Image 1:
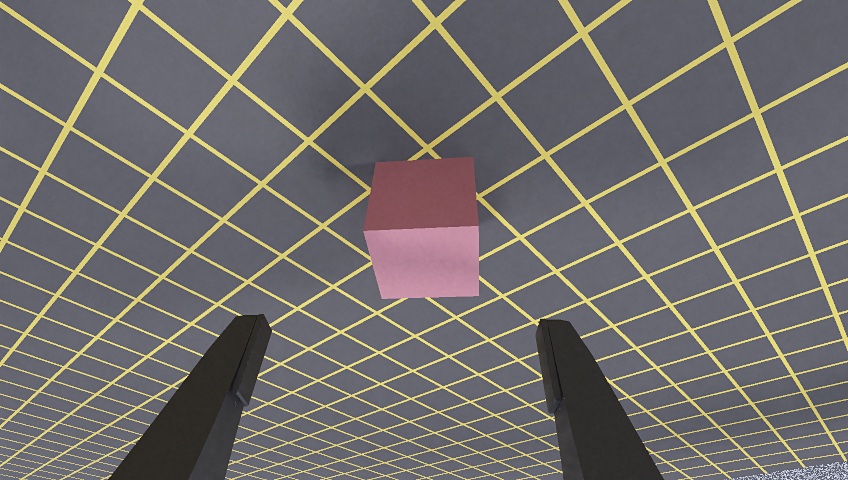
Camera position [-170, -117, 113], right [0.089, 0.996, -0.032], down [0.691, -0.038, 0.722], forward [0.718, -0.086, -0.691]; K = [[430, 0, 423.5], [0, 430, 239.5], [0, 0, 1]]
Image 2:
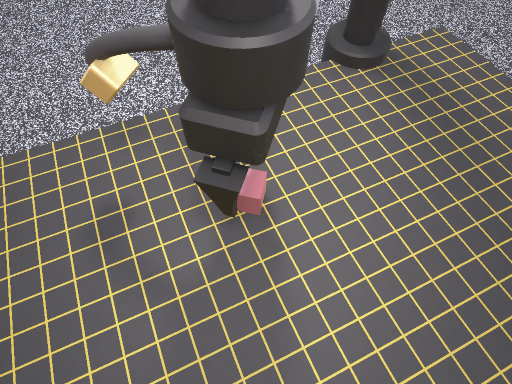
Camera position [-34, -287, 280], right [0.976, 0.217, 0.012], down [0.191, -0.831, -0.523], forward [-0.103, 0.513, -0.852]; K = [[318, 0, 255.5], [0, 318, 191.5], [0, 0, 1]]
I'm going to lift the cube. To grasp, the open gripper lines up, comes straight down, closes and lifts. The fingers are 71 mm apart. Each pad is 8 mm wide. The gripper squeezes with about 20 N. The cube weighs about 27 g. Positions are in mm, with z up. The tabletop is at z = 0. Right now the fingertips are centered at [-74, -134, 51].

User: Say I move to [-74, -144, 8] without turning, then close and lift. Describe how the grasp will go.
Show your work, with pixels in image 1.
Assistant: Open fingertips: [275, 215] and [486, 216]
Their height above the table: 8 mm
Way in: clear.
The fingers overlap it by 23 mm from their tips.
Width at the pads: 30 mm
Once gripped, the pads press on it head-on.
Weight: about 27 g
Center of mass: [426, 228], 2 mm horizontally from the middle of where it's gripped
The pads can hold that.
Answer: It's held firmly, and lifts cleanly.

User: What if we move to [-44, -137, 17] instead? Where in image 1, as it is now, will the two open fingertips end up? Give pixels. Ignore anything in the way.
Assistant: [314, 288] and [506, 290]

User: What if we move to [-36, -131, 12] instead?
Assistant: [338, 291] and [520, 294]
